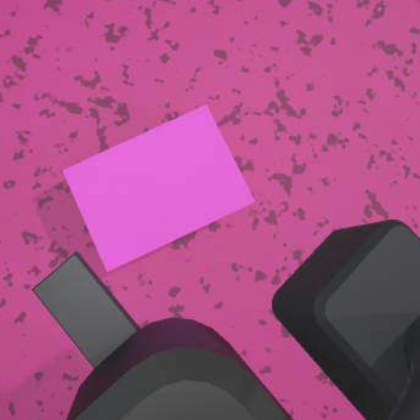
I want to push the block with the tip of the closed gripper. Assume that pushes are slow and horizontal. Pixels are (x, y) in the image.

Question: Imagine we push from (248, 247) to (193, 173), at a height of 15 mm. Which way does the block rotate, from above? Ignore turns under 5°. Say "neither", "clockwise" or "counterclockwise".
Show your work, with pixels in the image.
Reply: In the image, it goes mostly up.
The center of mass is at (157, 187).
The push's line passes right of the center of mass.
Pushing up, right of the center of mass, turns it counterclockwise.
Answer: counterclockwise
